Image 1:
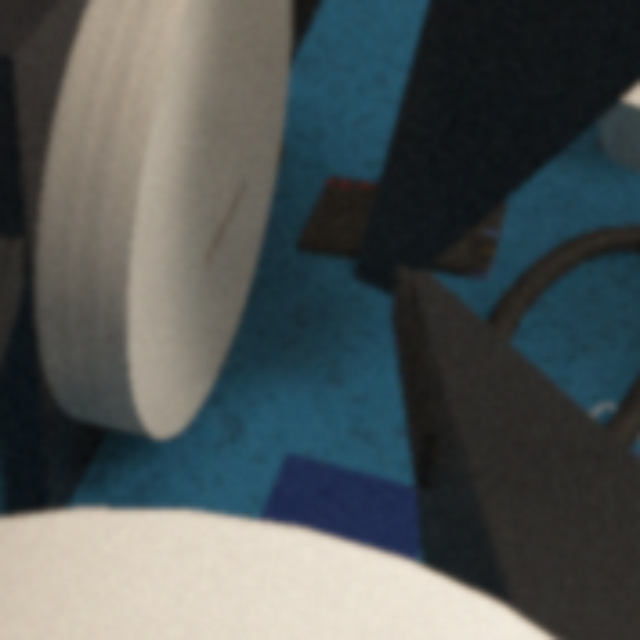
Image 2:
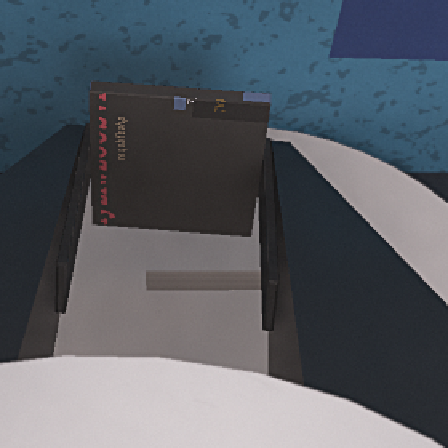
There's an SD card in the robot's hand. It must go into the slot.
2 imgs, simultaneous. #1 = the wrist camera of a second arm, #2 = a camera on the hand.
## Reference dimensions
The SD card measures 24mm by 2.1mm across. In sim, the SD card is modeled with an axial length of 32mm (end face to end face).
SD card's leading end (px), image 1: (312, 211)
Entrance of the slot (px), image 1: (226, 222)
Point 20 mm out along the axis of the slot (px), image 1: (340, 244)
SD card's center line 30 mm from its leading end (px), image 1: (486, 237)
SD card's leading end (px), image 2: (171, 225)
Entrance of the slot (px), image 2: (225, 280)
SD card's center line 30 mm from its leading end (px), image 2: (179, 101)
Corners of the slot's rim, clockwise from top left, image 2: (145, 271), (304, 271), (306, 289), (146, 290)
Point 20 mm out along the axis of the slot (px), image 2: (236, 204)
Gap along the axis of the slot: 13.1 mm
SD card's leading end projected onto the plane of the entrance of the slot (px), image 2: (168, 274)
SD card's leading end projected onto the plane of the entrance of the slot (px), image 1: (241, 198)

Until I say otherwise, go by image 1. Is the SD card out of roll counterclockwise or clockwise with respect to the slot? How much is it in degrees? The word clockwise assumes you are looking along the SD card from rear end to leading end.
Clockwise, 6°

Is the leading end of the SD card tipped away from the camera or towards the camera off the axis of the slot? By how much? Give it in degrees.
Away, 1°

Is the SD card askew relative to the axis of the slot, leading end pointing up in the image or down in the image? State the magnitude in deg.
Down, 2°

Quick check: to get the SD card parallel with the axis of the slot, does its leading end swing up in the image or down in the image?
Up

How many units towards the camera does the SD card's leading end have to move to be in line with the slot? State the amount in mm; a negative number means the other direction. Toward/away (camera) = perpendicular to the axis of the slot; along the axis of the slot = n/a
8.0
